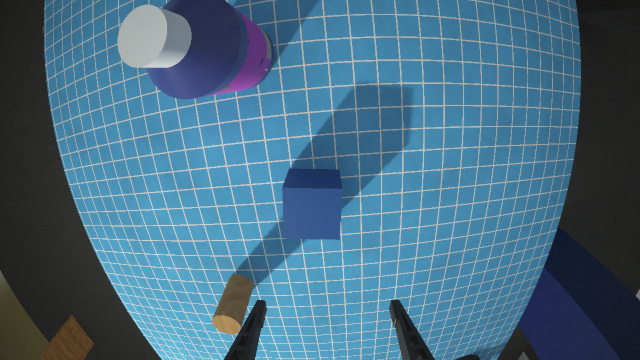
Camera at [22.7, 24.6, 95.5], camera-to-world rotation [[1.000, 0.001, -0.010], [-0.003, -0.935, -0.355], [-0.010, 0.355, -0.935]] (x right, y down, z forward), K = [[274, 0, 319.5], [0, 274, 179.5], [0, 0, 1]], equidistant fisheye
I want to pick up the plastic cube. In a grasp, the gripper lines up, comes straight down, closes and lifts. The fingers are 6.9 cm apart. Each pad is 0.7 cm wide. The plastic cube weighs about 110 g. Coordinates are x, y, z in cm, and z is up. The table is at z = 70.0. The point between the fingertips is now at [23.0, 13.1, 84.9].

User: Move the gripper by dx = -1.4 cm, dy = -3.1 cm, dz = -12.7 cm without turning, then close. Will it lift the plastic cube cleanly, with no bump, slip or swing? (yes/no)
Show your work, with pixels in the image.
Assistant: Open fingertips: [277, 233] and [346, 234]
Their height above the table: 2.3 cm
Way in: clear.
Between the pads: nothing. They close 0.7 cm to the side of it.
Answer: no
